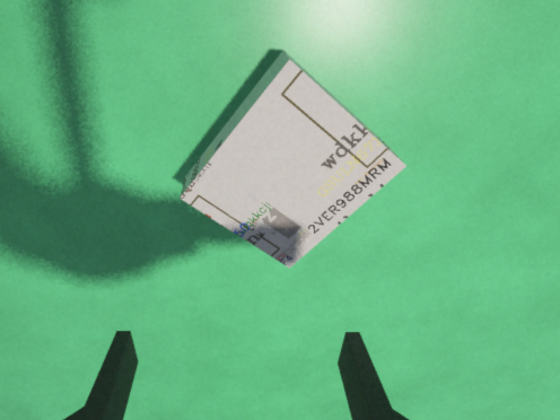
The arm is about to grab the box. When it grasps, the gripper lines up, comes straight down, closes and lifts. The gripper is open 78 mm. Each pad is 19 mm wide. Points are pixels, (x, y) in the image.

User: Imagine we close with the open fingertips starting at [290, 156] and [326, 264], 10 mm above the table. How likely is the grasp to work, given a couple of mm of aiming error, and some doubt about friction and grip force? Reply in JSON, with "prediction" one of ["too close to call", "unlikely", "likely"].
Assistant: {"prediction": "unlikely"}
